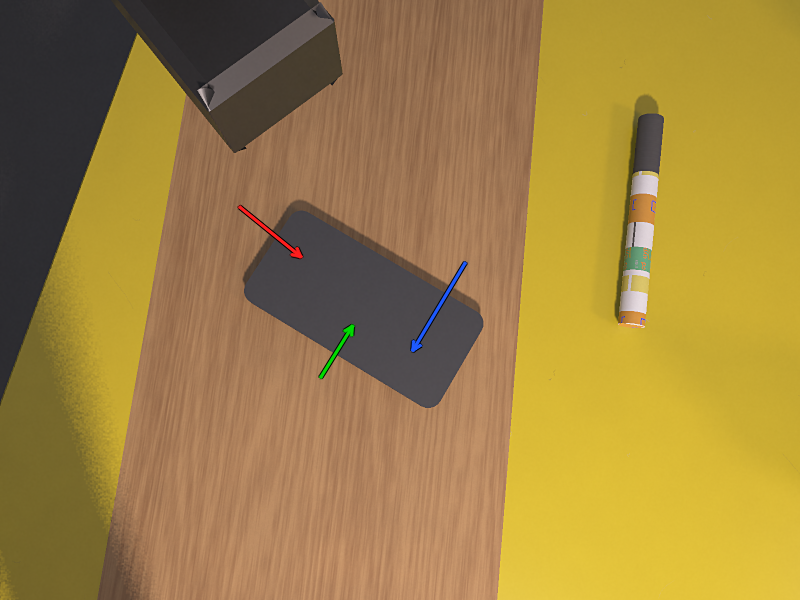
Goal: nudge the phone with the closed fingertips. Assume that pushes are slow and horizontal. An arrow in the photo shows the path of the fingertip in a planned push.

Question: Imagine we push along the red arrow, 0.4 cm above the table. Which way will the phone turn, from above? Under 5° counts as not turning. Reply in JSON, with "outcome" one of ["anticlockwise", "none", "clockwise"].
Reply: {"outcome": "none"}
